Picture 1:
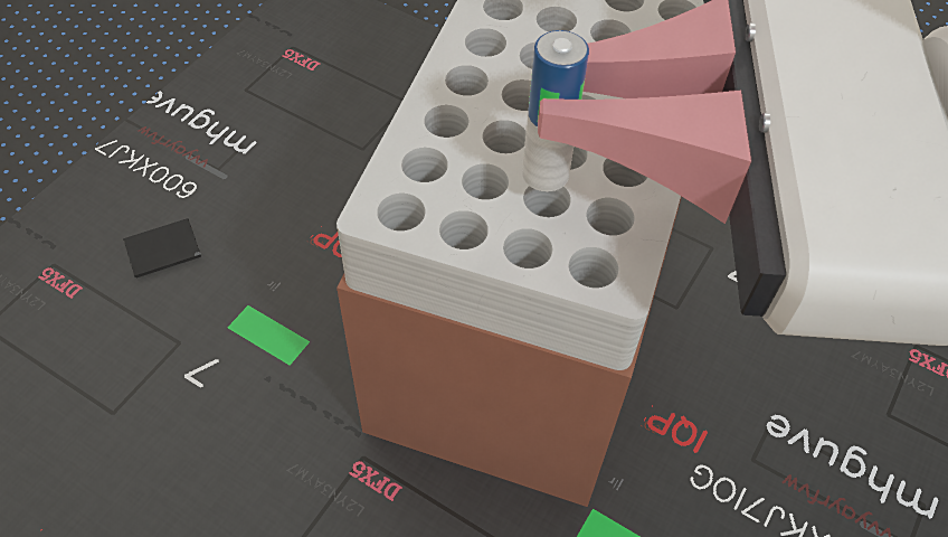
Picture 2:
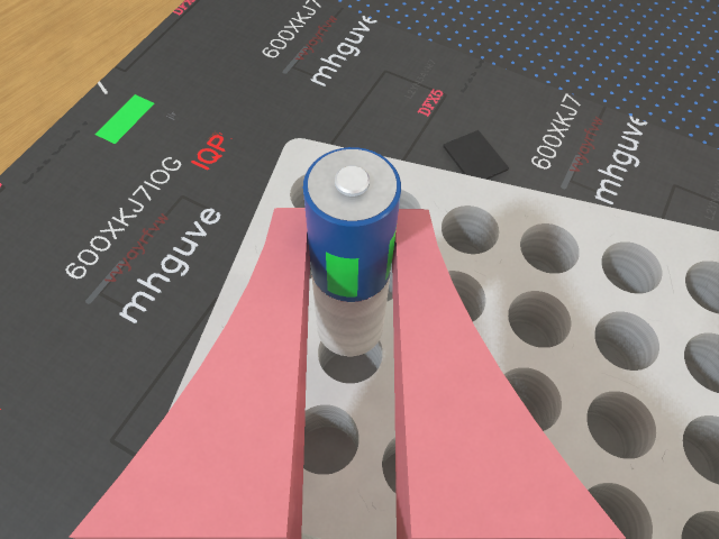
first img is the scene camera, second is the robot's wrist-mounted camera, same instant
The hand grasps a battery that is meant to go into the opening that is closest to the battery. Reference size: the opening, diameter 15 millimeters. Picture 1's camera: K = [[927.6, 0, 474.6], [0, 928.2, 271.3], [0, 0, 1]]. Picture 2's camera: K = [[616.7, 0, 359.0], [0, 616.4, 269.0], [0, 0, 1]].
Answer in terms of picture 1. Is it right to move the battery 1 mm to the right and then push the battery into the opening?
Yes. It's already straight, so go ahead.
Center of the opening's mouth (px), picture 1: [547, 198]
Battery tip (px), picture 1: [545, 174]
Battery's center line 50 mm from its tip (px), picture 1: [562, 47]
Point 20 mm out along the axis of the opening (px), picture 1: [552, 155]
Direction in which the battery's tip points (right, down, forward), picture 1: [-0.02, 0.57, 0.82]
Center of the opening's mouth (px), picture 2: [350, 352]
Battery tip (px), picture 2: [350, 325]
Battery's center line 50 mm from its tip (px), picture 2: [352, 183]
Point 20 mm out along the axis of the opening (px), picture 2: [350, 315]
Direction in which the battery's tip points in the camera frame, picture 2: [-0.02, 0.49, 0.87]
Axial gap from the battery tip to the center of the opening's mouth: 12 mm
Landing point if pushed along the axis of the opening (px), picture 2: [350, 346]
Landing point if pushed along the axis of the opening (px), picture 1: [542, 198]
